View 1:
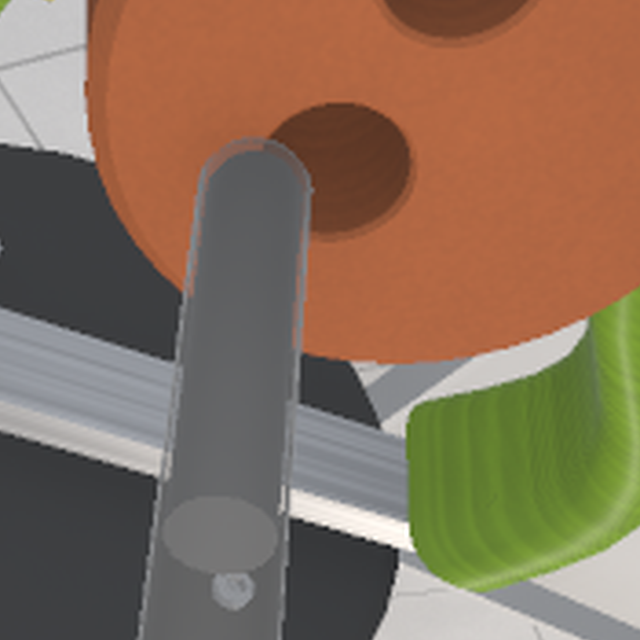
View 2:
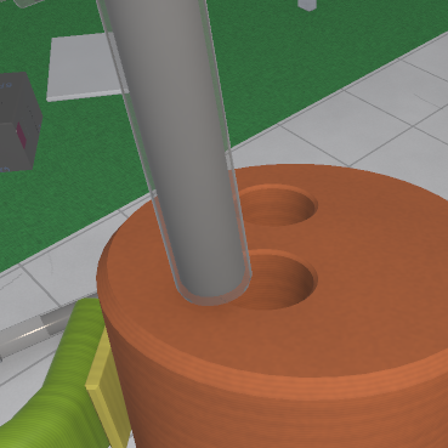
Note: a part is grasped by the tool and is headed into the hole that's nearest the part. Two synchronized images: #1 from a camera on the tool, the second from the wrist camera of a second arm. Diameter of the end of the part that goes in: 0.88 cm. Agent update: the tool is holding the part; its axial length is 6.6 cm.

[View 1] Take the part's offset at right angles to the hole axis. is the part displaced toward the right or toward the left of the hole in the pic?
toward the left
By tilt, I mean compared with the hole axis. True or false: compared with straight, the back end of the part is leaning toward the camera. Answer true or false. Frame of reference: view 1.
true
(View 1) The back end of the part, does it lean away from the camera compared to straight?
No
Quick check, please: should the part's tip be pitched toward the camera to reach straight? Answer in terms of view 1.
Yes
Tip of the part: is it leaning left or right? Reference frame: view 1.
Right.
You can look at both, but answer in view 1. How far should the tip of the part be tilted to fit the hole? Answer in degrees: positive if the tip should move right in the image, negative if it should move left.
-6°
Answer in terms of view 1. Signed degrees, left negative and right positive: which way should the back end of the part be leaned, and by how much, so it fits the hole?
+6°
